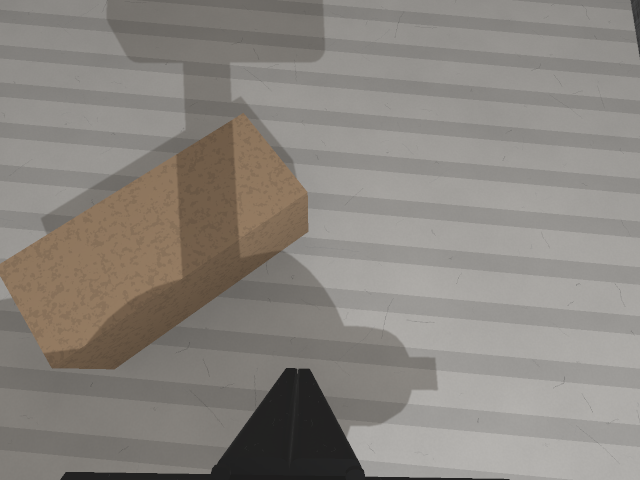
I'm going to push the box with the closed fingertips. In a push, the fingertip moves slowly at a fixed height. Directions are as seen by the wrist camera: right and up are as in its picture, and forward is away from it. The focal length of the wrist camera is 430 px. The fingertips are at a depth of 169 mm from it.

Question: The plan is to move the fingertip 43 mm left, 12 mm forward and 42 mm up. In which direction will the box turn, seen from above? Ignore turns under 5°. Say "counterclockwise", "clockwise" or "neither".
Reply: neither

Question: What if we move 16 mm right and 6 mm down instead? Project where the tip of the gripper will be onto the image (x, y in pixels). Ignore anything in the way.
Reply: [339, 391]
